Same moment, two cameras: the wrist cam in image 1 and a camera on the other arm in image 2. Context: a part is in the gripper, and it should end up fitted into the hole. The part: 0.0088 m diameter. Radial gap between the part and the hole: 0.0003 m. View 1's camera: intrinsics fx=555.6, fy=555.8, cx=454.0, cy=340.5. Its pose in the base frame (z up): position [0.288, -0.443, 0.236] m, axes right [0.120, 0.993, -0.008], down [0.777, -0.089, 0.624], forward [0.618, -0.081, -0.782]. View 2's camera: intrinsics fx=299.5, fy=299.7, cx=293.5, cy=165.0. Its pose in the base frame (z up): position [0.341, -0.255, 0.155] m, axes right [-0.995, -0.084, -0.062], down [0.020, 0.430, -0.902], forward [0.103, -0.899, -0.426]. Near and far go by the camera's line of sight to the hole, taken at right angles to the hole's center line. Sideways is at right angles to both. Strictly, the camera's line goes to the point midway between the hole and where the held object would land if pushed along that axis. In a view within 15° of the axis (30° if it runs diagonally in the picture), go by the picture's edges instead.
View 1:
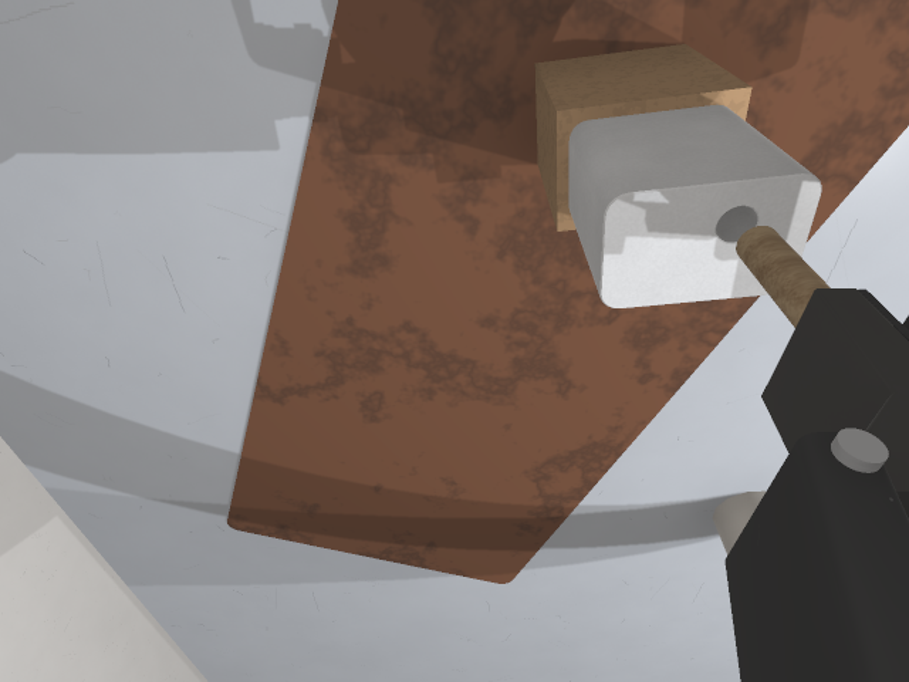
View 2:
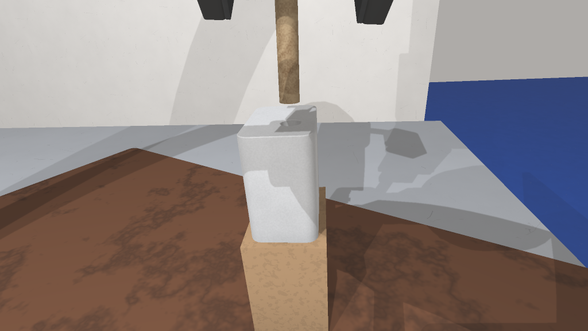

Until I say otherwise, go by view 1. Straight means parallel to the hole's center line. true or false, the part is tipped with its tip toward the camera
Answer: false
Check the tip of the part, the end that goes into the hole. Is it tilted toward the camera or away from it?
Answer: Away from it
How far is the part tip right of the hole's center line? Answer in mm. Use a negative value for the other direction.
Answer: 1
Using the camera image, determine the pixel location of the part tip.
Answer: (756, 243)
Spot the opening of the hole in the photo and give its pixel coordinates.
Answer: (737, 225)
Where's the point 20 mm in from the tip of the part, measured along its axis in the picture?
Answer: (797, 290)
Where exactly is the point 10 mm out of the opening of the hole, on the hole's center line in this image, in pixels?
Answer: (754, 245)
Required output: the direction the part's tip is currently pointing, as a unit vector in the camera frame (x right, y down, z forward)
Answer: [0.03, -0.60, 0.80]
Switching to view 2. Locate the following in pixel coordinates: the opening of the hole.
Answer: (290, 122)
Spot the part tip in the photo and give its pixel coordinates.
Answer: (289, 101)
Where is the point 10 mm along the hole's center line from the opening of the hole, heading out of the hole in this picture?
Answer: (289, 100)
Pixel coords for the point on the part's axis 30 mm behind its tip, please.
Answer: (287, 25)
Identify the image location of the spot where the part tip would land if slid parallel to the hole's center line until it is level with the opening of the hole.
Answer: (291, 123)
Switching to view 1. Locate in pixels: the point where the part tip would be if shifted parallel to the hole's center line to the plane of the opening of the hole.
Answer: (739, 224)
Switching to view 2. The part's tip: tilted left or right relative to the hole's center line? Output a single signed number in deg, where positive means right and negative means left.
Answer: -2
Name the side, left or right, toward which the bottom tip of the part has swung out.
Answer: left
